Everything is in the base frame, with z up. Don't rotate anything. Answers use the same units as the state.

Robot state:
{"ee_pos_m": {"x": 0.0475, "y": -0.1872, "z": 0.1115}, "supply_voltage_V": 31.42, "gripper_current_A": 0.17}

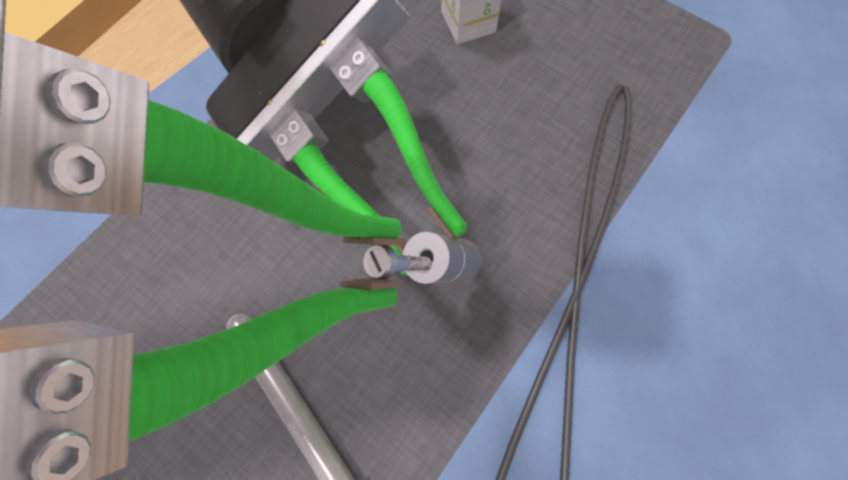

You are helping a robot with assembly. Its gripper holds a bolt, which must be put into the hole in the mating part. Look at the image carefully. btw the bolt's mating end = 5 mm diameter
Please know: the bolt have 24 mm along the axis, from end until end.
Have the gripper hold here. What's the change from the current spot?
{"x": 0.0000, "y": 0.0000, "z": 0.0000}
